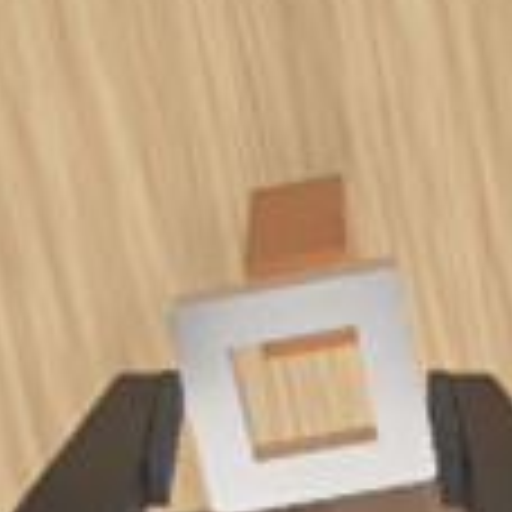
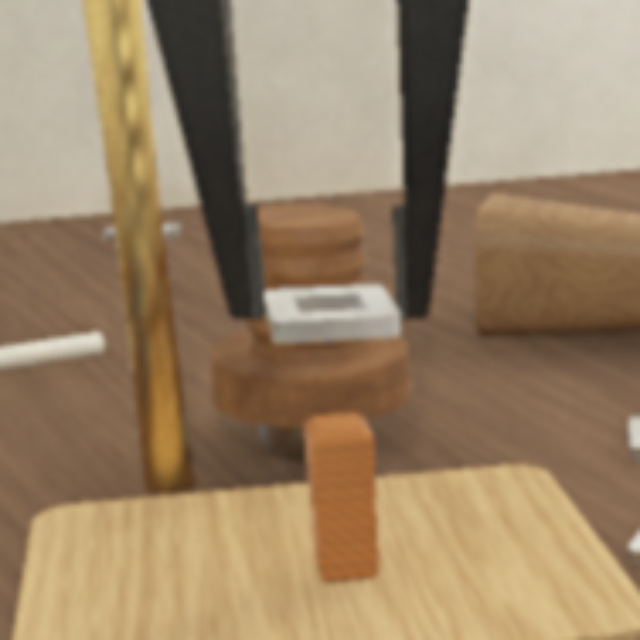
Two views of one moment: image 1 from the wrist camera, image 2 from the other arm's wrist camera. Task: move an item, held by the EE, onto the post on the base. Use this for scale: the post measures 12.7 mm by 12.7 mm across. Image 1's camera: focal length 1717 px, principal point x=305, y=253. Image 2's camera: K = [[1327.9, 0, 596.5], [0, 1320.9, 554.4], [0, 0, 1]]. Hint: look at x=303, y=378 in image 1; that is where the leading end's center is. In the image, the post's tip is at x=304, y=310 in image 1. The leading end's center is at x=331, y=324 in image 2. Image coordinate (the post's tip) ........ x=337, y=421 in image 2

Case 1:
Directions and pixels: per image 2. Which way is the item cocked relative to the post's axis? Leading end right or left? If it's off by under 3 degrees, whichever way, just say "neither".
neither

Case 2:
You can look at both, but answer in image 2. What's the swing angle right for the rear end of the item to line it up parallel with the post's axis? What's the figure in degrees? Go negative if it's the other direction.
0

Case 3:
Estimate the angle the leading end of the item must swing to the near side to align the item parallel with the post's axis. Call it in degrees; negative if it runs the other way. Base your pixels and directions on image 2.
0

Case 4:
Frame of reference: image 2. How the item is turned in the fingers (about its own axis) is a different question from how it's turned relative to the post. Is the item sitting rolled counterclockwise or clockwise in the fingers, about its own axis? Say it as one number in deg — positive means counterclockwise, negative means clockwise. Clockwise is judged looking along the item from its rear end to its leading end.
11

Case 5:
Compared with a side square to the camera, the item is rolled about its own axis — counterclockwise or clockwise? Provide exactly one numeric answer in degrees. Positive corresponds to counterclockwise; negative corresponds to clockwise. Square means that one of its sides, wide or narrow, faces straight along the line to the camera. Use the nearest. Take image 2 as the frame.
6

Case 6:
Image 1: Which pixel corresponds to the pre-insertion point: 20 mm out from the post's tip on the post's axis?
x=304, y=375

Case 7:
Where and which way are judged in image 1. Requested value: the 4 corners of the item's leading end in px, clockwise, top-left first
x=168, y=295, x=395, y=253, x=435, y=459, x=216, y=498

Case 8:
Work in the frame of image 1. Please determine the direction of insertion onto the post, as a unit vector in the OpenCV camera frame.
[0.00, -0.32, 0.95]

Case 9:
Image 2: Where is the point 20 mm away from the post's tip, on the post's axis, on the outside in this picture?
x=332, y=329

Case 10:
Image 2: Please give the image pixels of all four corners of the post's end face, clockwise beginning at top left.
x=314, y=416, x=355, y=413, x=361, y=426, x=319, y=430

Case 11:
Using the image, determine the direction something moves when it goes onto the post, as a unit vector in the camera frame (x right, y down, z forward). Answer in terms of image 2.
[-0.03, 0.90, 0.43]

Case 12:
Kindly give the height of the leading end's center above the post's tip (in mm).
21

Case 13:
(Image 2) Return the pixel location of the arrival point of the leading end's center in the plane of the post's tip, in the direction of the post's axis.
x=337, y=421

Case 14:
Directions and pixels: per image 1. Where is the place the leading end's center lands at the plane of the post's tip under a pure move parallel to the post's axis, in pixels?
x=304, y=310
